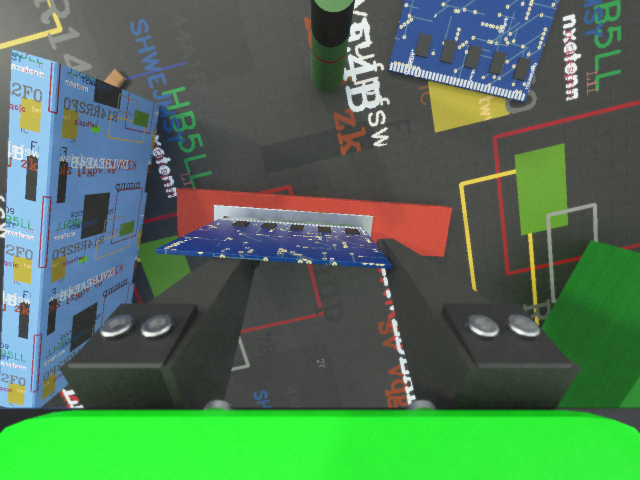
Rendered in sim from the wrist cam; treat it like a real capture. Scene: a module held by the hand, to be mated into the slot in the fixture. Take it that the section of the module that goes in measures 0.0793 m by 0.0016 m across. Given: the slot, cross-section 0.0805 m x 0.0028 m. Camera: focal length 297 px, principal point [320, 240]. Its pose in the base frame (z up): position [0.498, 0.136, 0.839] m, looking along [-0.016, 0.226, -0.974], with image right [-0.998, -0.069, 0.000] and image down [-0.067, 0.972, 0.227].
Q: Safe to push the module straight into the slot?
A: No. Move the module 1 mm down in the image. Then push it straight in.

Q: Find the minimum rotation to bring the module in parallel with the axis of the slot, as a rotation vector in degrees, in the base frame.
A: [0, 0, 0]

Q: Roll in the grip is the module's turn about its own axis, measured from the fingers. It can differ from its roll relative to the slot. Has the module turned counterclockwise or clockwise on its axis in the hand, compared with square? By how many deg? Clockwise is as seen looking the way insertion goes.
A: Clockwise, 4°

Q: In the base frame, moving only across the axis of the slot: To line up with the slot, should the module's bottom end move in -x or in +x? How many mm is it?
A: 0 mm
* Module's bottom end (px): [292, 224]
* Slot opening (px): [293, 223]
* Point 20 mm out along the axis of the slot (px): [289, 229]
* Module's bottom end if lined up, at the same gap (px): [292, 225]
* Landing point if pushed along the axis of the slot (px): [293, 222]
